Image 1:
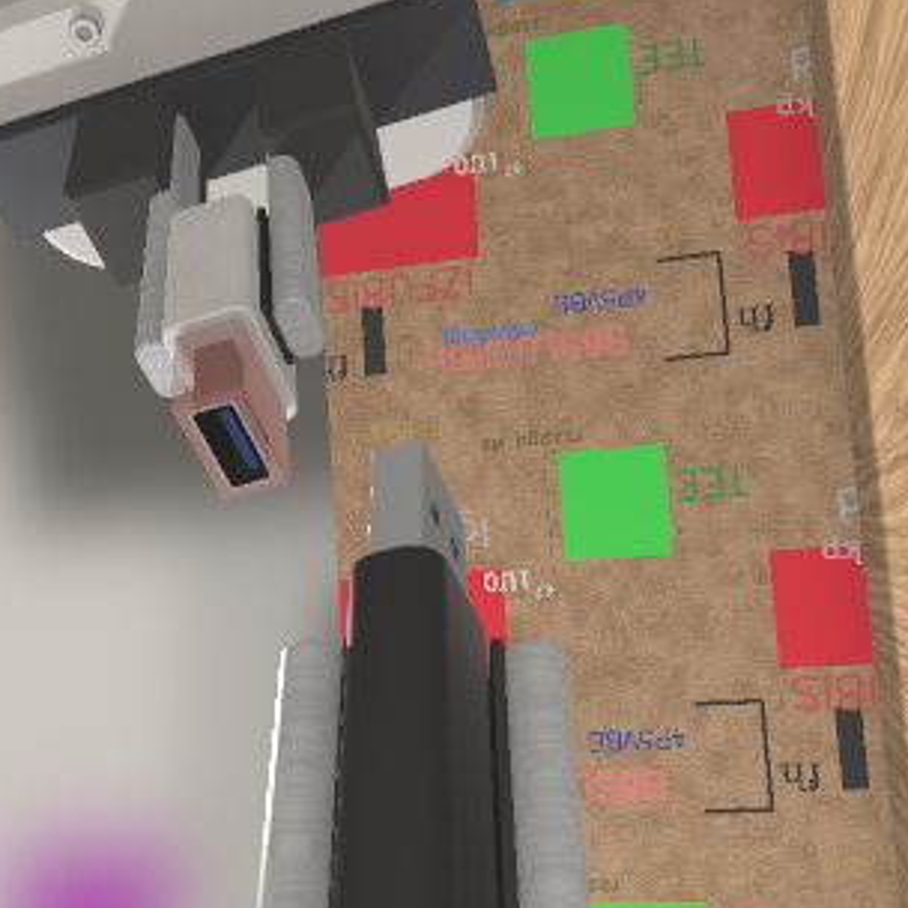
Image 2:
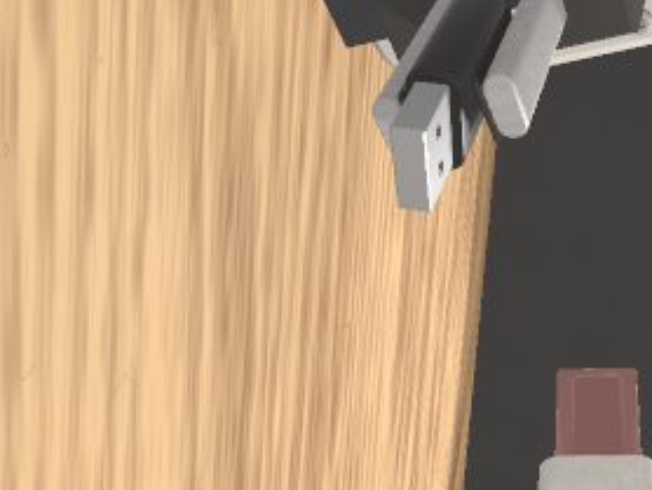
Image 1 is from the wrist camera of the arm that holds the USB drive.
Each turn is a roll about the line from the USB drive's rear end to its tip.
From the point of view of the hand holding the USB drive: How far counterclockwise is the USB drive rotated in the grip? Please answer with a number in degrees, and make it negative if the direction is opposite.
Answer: 19
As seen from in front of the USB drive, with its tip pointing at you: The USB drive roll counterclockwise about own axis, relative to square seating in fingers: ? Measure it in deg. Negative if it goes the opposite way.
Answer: -19
